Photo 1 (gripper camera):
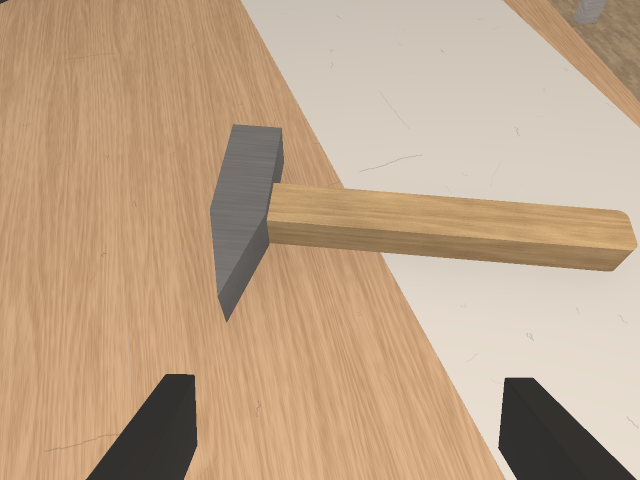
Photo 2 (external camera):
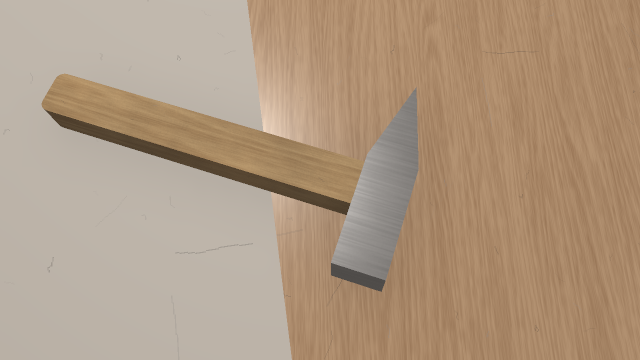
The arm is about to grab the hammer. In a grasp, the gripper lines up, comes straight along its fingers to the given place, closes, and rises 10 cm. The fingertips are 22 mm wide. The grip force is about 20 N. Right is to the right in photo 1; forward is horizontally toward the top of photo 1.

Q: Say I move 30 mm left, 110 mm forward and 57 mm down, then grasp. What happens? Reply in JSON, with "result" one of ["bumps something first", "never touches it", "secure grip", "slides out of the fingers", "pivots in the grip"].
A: {"result": "never touches it"}

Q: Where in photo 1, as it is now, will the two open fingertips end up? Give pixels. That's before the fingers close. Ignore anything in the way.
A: (188, 217) and (360, 219)

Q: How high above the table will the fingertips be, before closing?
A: 42 mm

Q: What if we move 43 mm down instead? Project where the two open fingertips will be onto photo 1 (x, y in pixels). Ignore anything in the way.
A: (219, 444) and (462, 446)

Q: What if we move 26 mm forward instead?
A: (207, 325) and (484, 328)

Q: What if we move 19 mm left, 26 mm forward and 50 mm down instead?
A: (181, 376) and (399, 378)
